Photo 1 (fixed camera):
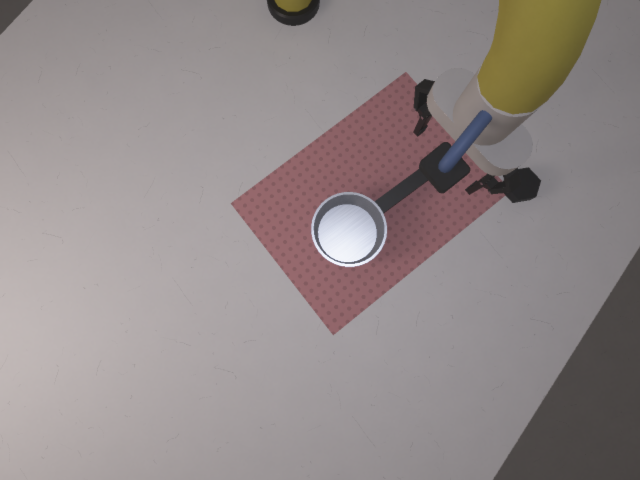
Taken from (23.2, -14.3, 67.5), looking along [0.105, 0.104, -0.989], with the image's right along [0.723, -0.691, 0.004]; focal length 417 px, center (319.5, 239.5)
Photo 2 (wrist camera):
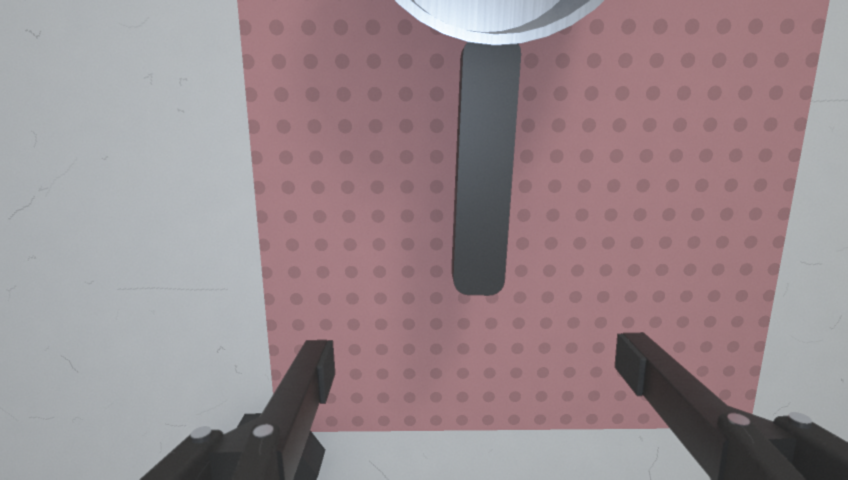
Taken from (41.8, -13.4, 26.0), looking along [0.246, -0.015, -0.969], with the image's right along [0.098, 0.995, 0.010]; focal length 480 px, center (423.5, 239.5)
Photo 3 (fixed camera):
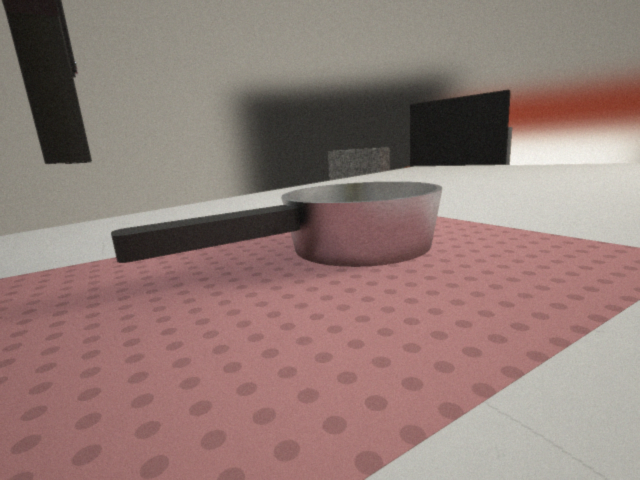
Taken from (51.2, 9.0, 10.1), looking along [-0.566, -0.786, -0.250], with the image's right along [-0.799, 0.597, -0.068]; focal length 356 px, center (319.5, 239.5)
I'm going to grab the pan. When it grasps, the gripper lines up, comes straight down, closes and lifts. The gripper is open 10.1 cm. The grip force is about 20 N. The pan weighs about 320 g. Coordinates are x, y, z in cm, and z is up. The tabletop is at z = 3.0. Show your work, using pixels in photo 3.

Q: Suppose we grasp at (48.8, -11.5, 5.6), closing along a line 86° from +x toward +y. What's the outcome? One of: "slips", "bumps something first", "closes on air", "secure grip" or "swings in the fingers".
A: Open fingertips: (121, 234) and (140, 275)
Their height above the table: 2.6 cm
Way in: clear.
The fingers overlap it by 1.0 cm from their tips.
Width at the pads: 2.1 cm
Once gripped, the pads press on it head-on.
Weight: about 320 g
Center of mass: (350, 226), 14.2 cm horizontally from the middle of where it's gripped
That's more twist than the pads can resist.
Answer: swings in the fingers
